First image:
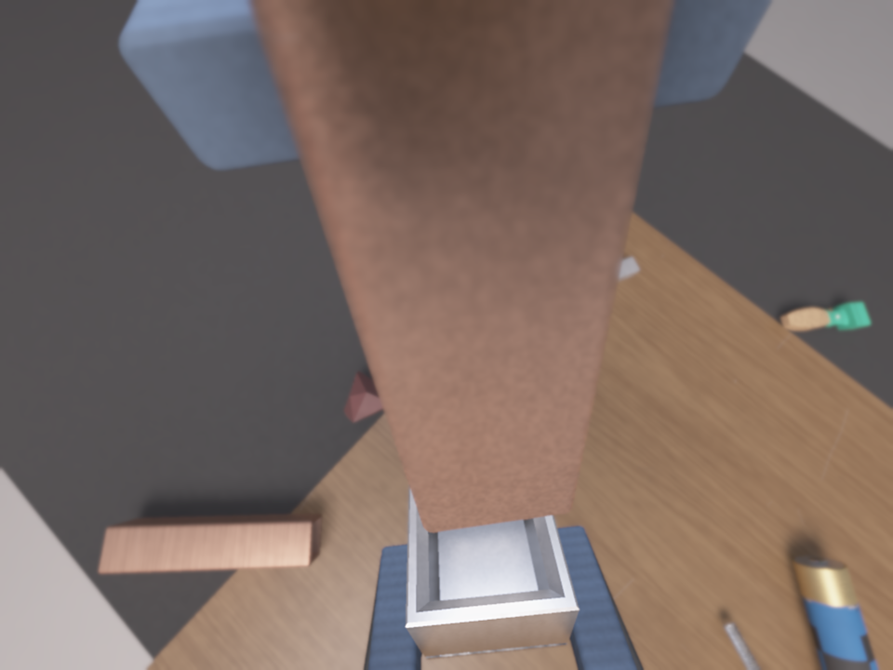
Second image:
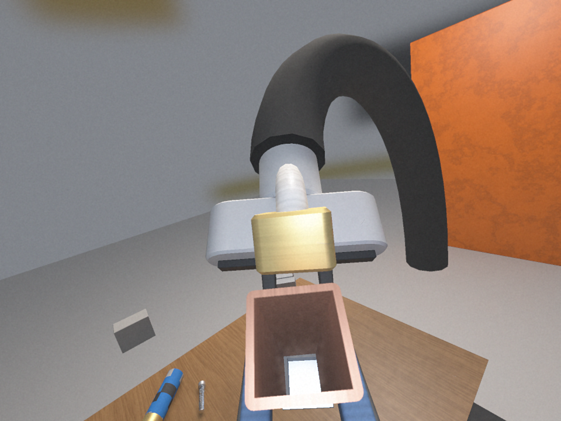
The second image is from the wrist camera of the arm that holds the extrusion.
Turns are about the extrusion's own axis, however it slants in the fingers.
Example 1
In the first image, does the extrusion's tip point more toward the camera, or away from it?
Away
